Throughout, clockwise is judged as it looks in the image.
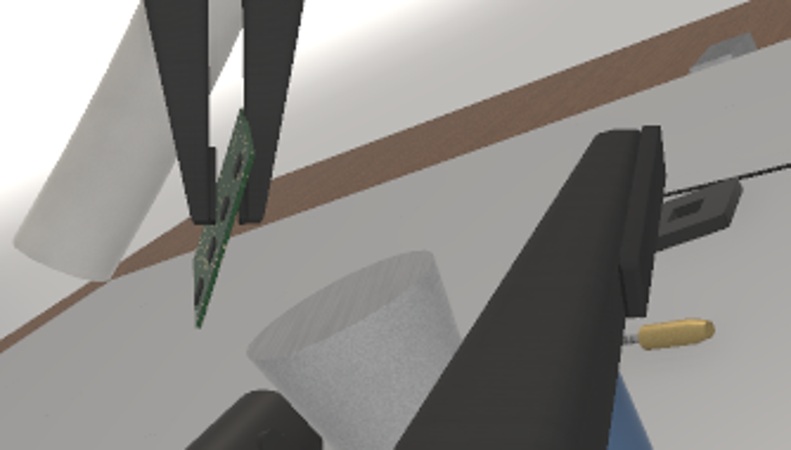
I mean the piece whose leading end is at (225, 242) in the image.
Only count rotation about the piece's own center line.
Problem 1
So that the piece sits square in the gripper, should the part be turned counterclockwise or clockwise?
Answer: counterclockwise
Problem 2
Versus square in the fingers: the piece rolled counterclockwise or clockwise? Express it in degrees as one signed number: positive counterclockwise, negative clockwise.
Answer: -15
